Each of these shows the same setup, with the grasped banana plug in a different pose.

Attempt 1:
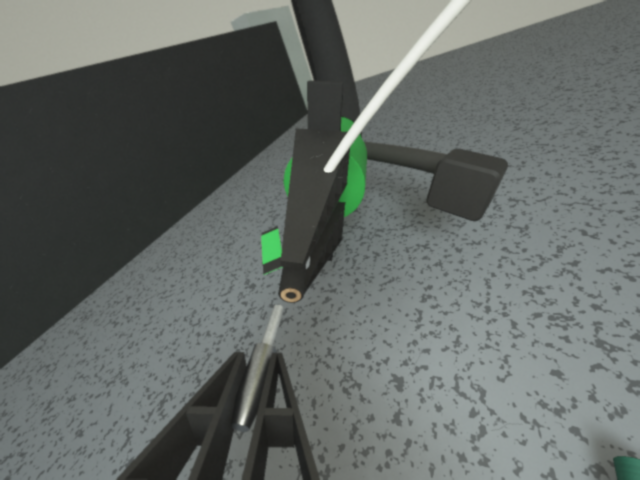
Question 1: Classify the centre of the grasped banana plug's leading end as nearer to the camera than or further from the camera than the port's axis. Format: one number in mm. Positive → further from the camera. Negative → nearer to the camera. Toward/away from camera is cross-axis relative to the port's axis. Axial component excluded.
0.8

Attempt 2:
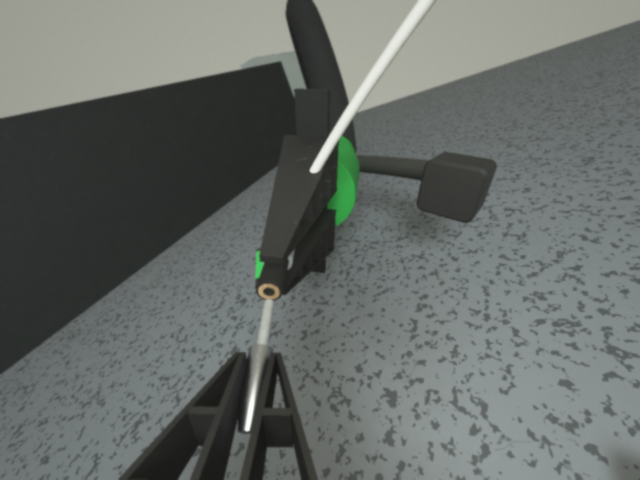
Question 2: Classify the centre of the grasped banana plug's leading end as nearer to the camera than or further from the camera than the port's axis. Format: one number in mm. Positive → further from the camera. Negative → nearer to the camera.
2.6

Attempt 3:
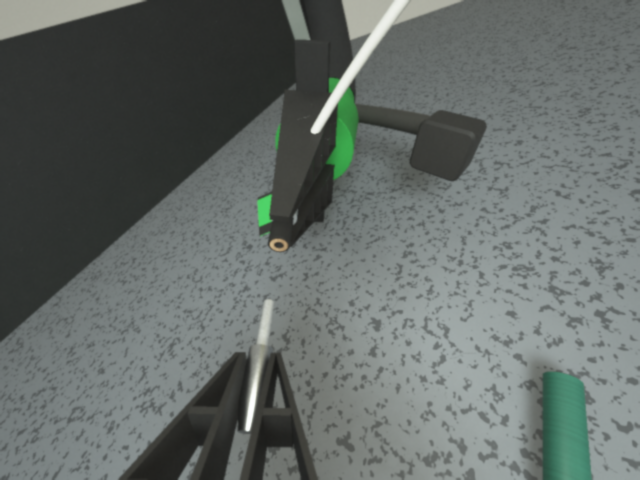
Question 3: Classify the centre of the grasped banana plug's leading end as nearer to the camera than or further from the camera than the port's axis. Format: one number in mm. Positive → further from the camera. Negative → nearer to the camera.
0.0

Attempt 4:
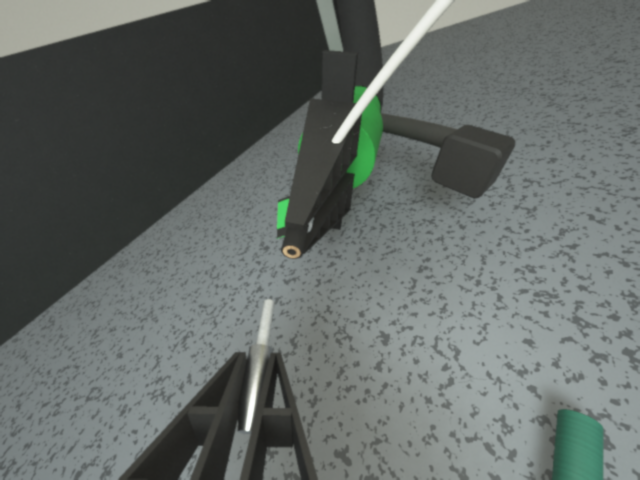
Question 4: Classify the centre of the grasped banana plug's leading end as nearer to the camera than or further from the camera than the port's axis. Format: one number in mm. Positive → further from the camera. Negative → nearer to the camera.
-2.5
